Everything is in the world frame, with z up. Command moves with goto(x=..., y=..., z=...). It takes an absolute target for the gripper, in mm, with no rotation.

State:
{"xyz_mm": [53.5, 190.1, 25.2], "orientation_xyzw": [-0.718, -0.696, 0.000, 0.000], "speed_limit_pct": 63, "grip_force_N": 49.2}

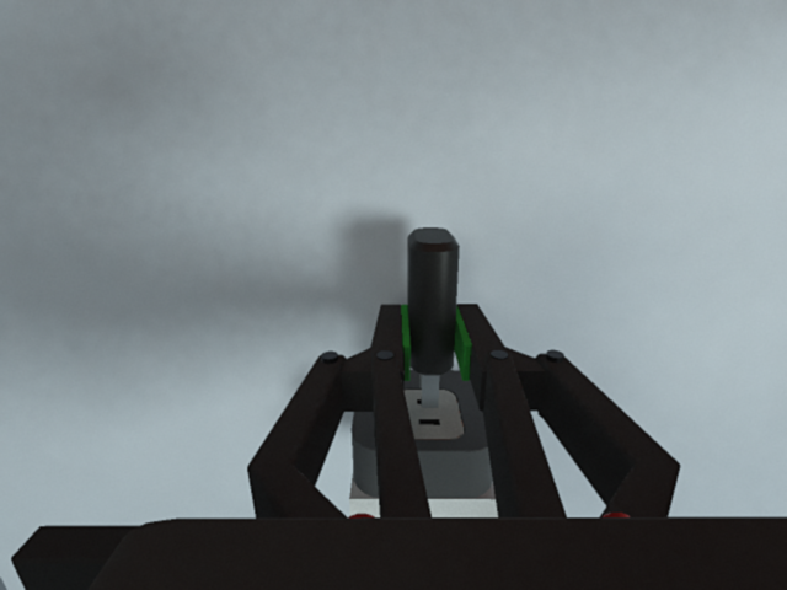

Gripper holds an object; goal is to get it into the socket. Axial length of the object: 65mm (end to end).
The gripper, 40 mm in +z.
goto(x=53.5, y=190.1, z=65.2)
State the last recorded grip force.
49.2 N
